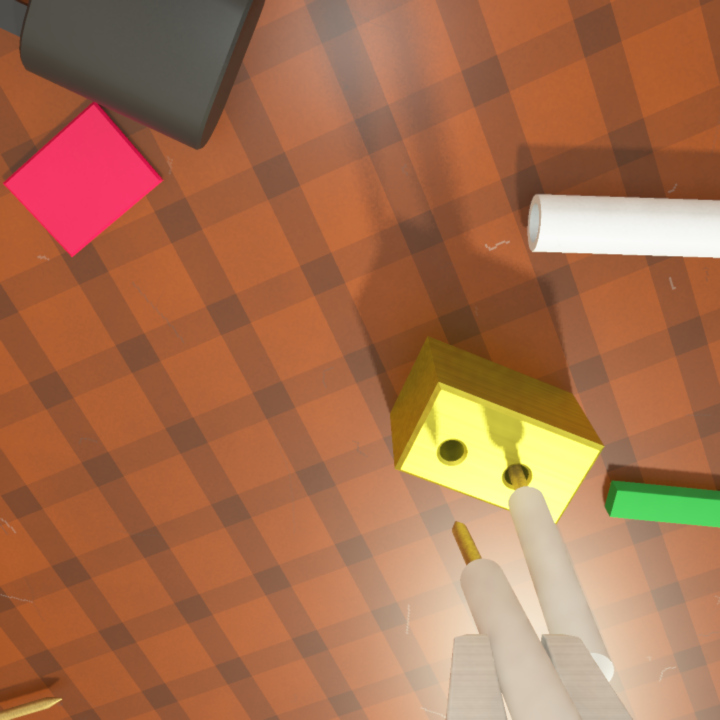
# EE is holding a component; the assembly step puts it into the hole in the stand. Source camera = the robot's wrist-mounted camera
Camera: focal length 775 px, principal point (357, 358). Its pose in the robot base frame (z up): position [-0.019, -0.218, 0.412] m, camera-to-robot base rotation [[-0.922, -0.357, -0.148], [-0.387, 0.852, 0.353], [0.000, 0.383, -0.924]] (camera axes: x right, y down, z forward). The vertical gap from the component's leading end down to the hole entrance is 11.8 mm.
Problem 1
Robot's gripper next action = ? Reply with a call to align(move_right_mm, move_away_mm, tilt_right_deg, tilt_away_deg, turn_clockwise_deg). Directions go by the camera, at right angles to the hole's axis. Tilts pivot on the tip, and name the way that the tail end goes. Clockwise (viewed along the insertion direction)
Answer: align(2.5, -10.7, -5, 14, 0)
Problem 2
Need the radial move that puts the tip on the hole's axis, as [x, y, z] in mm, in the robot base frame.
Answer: [4.3, -10.1, 0.0]
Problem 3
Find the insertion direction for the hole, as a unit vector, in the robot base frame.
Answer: [0.00, 0.00, -1.00]
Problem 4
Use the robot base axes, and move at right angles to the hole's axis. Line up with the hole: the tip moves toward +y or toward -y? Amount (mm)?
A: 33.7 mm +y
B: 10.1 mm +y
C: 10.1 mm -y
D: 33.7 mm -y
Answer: C
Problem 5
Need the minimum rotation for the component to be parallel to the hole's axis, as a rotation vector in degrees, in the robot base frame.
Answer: [-14, -4, 0]
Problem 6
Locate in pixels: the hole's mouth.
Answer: (452, 452)
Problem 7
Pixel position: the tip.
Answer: (456, 522)
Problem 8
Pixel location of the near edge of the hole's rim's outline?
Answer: (449, 441)
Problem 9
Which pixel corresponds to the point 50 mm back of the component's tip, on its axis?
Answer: (505, 630)
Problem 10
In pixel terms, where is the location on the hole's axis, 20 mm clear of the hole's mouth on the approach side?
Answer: (463, 500)
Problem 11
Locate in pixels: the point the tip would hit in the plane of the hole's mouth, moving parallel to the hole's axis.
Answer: (450, 493)
